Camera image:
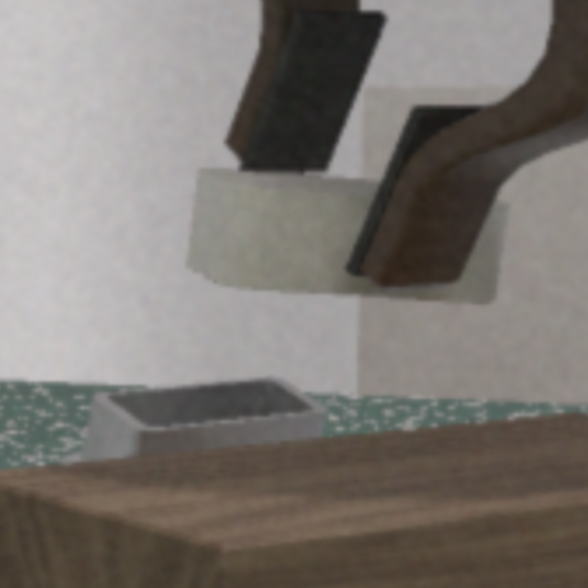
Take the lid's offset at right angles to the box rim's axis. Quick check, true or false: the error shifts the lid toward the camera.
True
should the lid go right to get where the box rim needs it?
no
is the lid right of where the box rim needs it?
yes
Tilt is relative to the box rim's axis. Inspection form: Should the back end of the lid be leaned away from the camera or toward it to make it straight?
The back end should be leaned 9° toward the camera.
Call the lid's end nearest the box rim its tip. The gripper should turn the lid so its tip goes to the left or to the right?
So the tip goes to the left.
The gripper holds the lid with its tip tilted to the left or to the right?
The tip is tilted to the right.
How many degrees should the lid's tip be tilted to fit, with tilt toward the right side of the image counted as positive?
-6°
